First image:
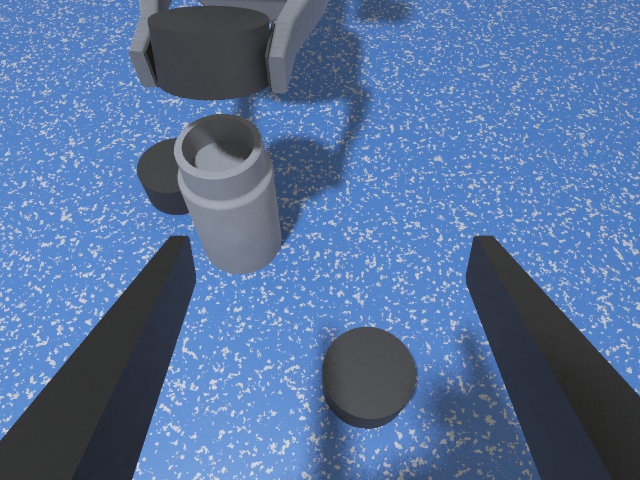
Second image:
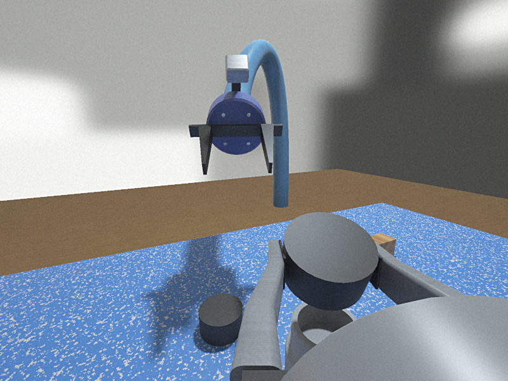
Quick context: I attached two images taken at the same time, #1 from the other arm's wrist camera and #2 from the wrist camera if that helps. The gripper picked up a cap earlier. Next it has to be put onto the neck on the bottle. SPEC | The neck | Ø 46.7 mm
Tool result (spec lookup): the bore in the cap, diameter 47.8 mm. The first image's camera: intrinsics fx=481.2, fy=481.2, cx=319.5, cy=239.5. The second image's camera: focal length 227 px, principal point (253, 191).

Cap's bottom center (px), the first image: (215, 80)
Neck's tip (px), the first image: (218, 143)
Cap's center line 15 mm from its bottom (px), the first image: (212, 46)
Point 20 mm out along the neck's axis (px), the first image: (210, 115)
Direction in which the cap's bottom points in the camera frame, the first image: [-0.03, 0.80, 0.60]
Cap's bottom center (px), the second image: (321, 270)
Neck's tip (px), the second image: (326, 323)
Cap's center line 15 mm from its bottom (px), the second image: (325, 254)
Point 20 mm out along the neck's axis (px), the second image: (328, 297)
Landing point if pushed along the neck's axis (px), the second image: (317, 324)
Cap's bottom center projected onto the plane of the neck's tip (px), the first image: (229, 143)
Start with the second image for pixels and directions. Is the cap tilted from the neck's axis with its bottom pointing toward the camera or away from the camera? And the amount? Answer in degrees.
Away, 20°
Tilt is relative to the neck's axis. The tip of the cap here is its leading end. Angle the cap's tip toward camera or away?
toward
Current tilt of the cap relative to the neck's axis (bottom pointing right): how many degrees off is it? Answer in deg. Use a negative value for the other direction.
-7
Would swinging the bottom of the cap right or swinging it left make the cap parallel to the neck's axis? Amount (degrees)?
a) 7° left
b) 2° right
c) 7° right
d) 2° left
c
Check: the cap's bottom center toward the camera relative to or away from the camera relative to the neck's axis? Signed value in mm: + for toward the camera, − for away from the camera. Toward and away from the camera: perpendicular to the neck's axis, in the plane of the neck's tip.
+3
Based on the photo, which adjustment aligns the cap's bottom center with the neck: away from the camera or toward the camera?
Away
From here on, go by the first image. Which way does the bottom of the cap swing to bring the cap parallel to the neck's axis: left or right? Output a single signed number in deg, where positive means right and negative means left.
+7
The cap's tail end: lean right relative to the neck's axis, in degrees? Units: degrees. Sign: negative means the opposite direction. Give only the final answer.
+7
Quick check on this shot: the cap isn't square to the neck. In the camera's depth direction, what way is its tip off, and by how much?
Toward the camera, 20°
